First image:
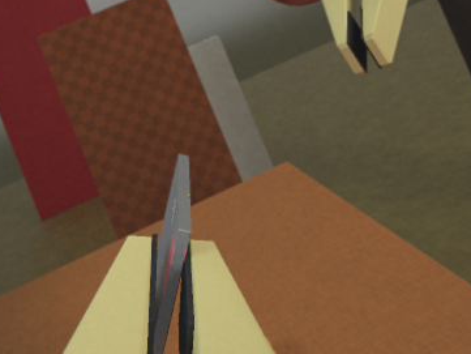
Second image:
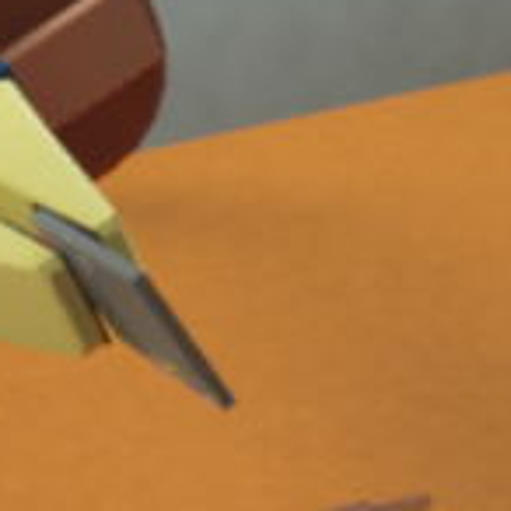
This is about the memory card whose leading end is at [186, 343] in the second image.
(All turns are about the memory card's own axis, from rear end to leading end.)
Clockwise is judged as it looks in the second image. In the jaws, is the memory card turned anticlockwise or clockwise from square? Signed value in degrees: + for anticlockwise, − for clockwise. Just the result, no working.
9.0
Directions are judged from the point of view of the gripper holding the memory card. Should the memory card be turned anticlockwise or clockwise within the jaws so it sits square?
anticlockwise
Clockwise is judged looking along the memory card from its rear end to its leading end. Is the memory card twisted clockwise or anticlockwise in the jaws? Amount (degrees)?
9.0° clockwise
